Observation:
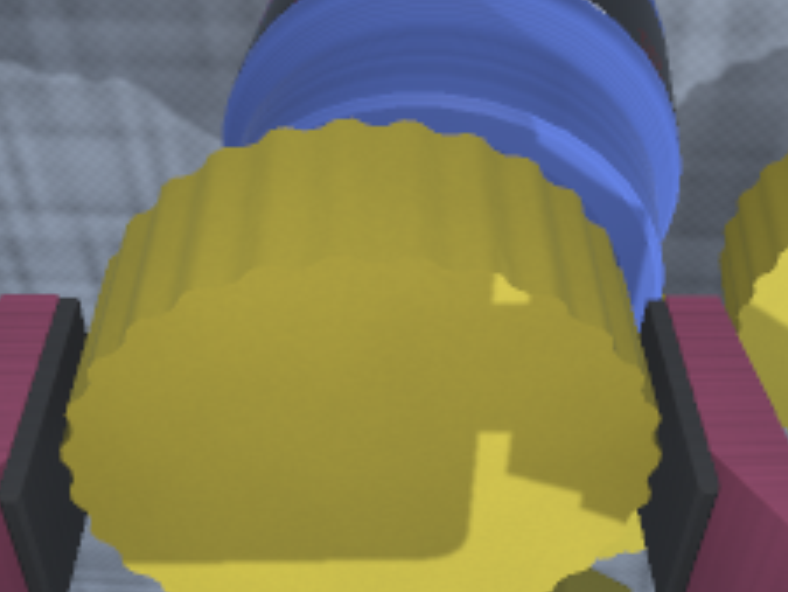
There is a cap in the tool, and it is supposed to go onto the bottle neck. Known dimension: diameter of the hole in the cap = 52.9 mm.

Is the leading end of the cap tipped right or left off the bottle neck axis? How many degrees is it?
8° left
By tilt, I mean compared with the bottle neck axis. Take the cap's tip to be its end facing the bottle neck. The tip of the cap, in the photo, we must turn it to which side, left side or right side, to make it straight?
right
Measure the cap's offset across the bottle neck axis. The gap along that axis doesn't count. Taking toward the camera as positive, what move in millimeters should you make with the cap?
1 mm
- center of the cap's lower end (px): (368, 332)
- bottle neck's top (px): (433, 289)
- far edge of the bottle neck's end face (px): (407, 429)
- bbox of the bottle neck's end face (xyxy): [216, 107, 654, 432]
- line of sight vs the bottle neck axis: 43°
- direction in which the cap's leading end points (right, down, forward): [-0.06, -0.63, 0.78]
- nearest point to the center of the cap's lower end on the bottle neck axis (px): (427, 333)
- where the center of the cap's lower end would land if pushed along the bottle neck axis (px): (376, 289)
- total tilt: 8°
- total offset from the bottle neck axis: 7 mm
